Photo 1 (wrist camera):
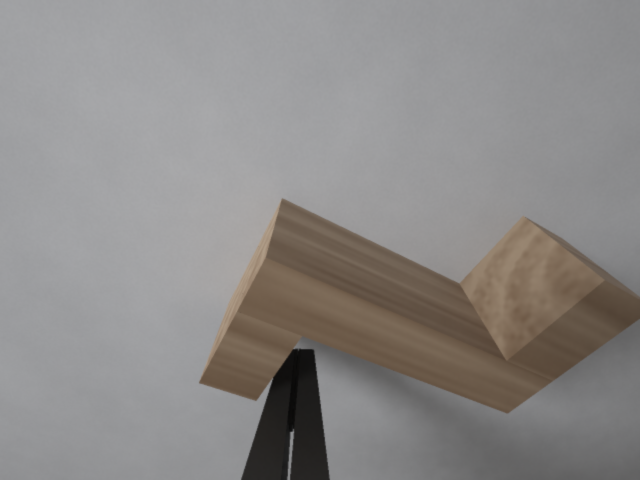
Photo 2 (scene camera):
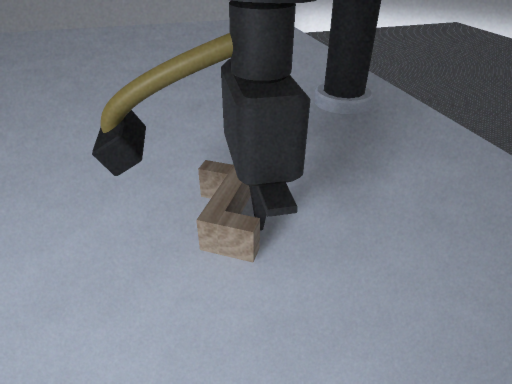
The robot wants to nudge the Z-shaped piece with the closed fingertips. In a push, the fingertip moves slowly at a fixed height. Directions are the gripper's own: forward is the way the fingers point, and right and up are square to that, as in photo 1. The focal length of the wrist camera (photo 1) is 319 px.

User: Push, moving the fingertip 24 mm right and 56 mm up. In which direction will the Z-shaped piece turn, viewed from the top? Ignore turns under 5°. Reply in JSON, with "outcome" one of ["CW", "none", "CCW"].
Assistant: {"outcome": "CW"}
